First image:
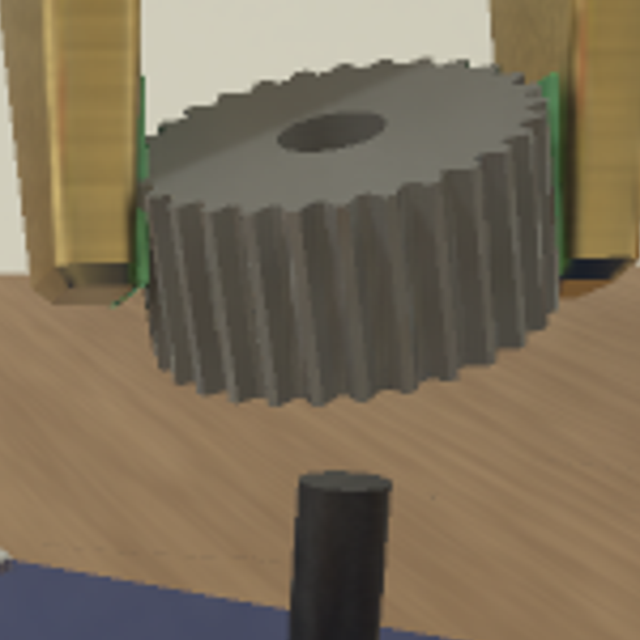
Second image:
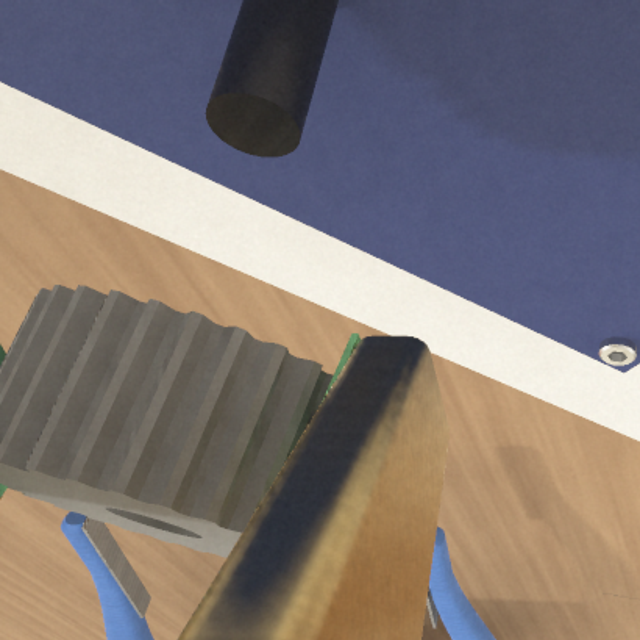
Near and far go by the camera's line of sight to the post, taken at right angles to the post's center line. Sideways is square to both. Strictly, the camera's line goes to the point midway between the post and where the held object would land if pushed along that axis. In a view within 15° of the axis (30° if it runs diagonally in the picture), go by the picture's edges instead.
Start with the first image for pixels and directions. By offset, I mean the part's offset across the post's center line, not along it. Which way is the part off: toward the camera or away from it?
Toward the camera, 15.8 mm.
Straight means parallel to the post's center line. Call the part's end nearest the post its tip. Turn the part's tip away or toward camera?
toward
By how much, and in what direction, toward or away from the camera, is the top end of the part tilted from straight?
15° toward the camera
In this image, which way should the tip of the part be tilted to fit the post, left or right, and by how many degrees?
Left, 10 degrees
